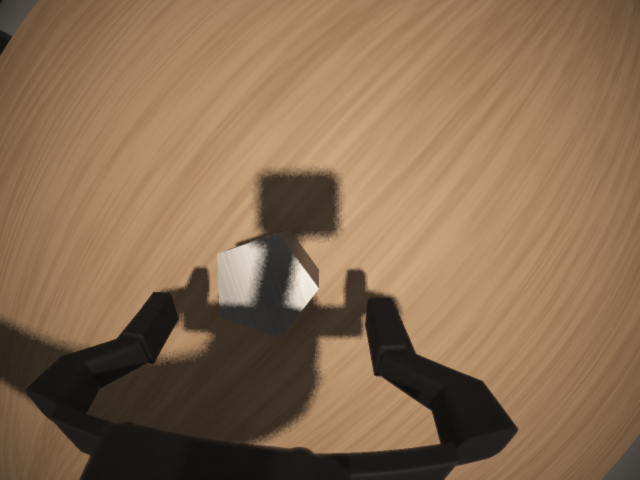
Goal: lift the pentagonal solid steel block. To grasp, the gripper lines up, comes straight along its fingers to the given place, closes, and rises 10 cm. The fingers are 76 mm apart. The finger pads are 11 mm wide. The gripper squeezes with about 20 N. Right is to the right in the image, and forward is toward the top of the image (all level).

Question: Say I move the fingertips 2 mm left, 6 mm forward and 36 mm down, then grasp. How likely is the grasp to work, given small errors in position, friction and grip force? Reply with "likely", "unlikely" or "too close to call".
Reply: likely

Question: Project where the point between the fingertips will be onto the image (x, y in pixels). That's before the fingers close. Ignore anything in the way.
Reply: [275, 276]

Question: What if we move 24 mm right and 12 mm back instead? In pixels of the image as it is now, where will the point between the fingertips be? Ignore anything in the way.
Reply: [330, 341]

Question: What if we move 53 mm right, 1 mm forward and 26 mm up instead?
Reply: [427, 331]

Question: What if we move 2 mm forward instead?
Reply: [265, 307]

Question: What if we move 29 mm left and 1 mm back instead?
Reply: [194, 310]

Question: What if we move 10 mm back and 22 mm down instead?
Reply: [274, 317]

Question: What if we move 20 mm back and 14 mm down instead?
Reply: [273, 344]

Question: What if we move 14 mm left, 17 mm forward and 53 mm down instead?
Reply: [256, 251]
